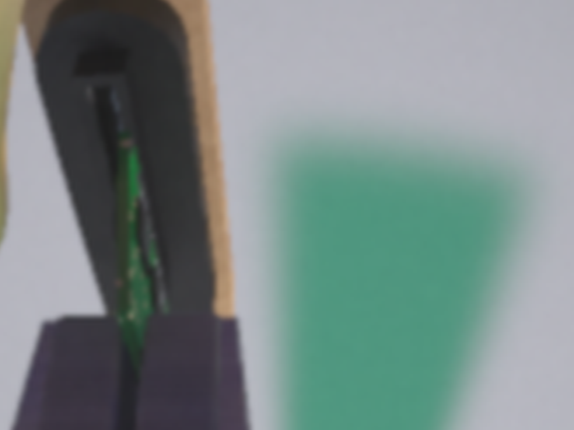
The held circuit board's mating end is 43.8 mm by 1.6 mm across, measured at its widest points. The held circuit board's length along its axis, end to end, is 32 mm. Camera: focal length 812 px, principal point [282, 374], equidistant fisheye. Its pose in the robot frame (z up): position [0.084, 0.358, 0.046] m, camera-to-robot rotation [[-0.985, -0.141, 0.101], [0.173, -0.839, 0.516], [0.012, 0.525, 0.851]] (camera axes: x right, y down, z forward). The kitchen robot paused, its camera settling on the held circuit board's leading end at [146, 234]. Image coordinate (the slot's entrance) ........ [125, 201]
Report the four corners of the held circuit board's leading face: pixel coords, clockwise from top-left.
[119, 132], [130, 130], [168, 315], [159, 316]
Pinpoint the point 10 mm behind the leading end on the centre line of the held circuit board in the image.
[147, 283]
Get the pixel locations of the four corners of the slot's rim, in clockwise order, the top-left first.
[90, 89], [110, 87], [154, 289], [138, 289]
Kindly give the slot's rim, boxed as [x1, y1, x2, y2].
[90, 87, 154, 289]
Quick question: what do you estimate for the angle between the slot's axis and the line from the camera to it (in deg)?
46.6°
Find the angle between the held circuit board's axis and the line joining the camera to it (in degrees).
47.4°
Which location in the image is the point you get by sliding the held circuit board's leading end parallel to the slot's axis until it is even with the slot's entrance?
[148, 222]
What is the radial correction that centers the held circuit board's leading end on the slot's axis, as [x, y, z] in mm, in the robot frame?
[2.8, -0.5, -5.1]
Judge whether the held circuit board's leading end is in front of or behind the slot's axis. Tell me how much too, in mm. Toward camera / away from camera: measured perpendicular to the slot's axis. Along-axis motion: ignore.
behind, 4.3 mm
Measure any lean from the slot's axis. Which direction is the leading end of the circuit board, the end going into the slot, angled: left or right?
left
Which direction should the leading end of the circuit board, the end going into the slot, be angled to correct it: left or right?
right
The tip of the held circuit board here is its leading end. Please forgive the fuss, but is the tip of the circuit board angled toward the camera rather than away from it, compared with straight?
No
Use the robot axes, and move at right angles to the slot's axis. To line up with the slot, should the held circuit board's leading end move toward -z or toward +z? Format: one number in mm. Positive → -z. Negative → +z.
5.1
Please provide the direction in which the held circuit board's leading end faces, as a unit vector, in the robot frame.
[0.29, 0.96, 0.01]
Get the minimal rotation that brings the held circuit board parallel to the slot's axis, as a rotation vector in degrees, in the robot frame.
[0, 0, 6]
